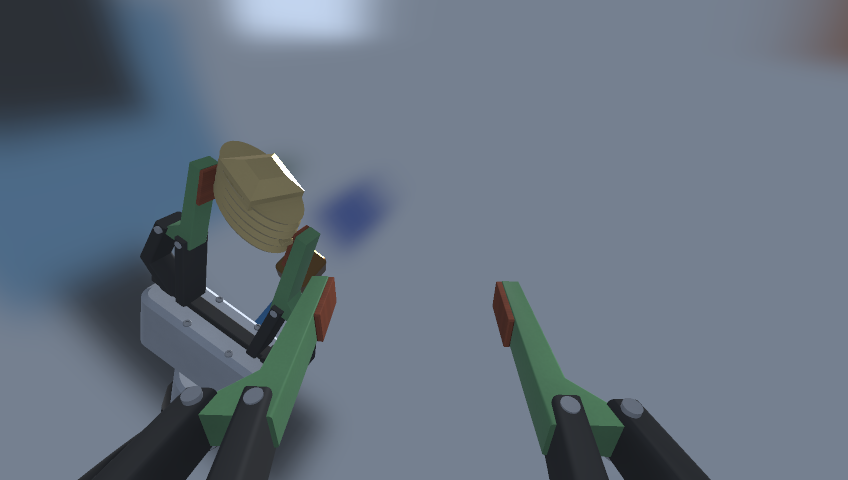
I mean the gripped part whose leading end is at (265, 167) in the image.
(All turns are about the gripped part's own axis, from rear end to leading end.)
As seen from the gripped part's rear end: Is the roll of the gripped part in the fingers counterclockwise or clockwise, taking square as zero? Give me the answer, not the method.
Counterclockwise
